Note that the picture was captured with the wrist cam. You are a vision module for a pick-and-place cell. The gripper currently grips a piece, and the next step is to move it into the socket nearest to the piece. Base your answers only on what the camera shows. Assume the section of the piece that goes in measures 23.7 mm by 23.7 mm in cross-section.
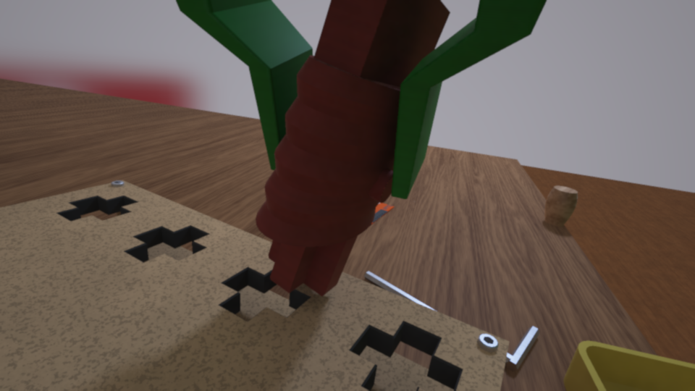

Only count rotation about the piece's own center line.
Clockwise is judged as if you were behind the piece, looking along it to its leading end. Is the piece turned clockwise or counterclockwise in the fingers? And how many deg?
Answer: clockwise, 8°
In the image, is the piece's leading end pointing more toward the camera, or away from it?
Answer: away
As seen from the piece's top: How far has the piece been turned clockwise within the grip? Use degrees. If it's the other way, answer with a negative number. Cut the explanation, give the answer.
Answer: 8
